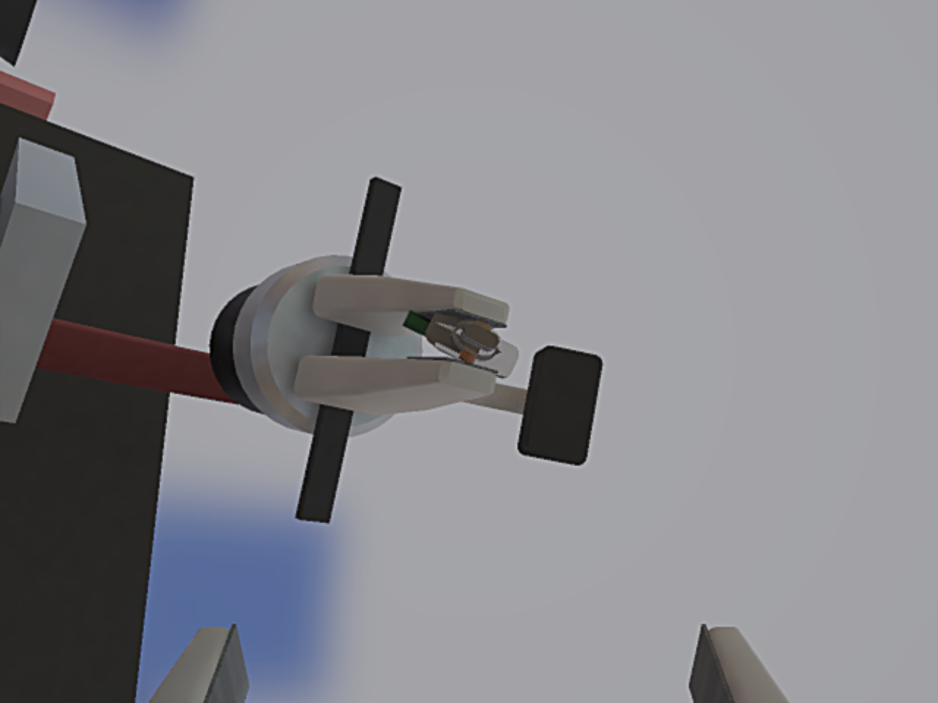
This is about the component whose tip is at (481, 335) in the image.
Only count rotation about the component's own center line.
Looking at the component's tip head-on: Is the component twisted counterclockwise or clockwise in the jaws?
clockwise

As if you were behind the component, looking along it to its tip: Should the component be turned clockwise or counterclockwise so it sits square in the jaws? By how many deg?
clockwise, 15°

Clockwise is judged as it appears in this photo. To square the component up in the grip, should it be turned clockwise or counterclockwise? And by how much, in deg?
counterclockwise, 15°

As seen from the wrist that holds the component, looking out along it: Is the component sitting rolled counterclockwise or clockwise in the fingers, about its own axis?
counterclockwise
